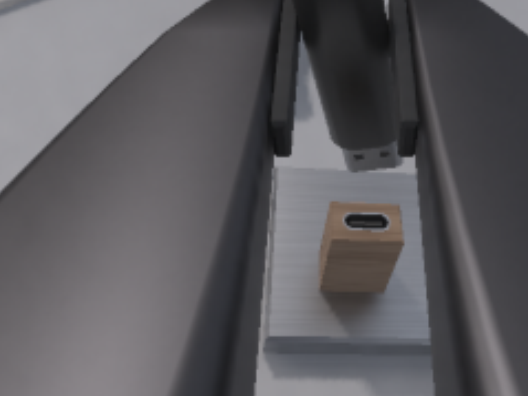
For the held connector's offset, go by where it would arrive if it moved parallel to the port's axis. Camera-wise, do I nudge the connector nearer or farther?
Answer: farther
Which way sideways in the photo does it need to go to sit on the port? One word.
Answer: right
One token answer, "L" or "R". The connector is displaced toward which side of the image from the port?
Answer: L
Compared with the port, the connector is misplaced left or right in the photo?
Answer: Left
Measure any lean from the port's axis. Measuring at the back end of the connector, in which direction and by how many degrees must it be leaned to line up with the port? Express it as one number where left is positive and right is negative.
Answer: -19°
